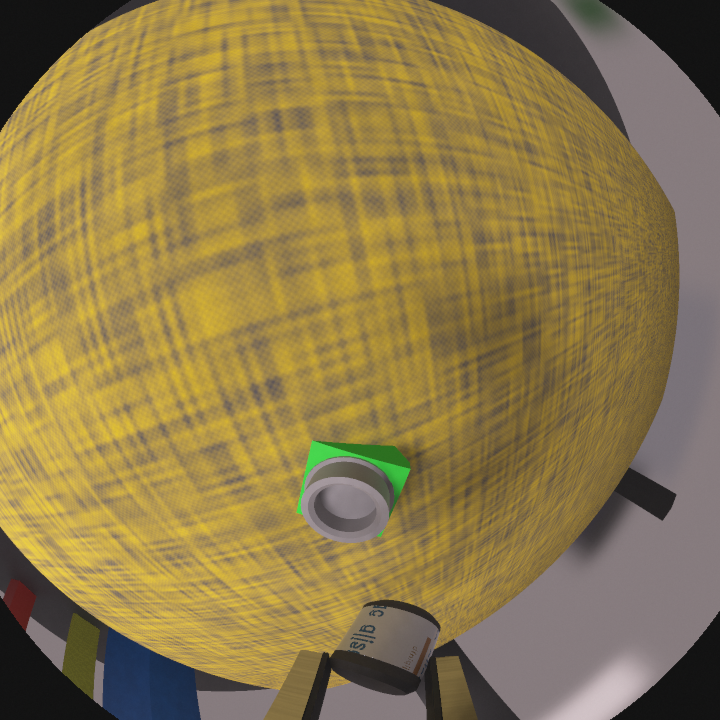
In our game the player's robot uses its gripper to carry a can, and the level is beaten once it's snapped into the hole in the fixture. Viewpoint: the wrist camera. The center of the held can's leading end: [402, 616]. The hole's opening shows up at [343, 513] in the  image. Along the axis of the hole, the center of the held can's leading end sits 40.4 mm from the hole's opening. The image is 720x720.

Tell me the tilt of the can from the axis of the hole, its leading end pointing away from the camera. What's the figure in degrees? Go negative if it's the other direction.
-5
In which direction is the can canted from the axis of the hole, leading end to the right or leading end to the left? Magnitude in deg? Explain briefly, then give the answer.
Leading end at [402, 616]
20 mm back along its center line: [375, 669]
If it were straight, that would be at [402, 673]
The difference has a component of 26.0 px to the left
At about 3.94 px/mm, that's 26.0 / 3.94 = 6.6 mm
Its tail end leans asin(6.6 / 20) = 19° that way, so its leading end points to the right
Answer: Right, 19°
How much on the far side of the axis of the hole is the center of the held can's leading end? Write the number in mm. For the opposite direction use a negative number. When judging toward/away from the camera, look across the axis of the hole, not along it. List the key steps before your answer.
Leading end at [402, 616], hole at [343, 513]
Gap along the axis ≈ 40.4 mm
Pushed straight in, it lands at [401, 532]
Its miss has a component of 14.1 px further from the camera
Scale that way ≈ 1.75 px/mm
Offset = 14.1 / 1.75 = 8.1 mm
Answer: 8.1
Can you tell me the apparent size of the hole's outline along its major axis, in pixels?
64 px
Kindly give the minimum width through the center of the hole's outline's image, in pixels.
46 px
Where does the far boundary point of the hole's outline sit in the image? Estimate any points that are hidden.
[343, 534]
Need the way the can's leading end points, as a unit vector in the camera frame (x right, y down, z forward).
[0.42, -0.19, 0.89]
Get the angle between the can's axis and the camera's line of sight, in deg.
65°
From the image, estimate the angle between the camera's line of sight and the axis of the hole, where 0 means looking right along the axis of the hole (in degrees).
41°
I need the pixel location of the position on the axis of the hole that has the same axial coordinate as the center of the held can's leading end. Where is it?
[321, 595]
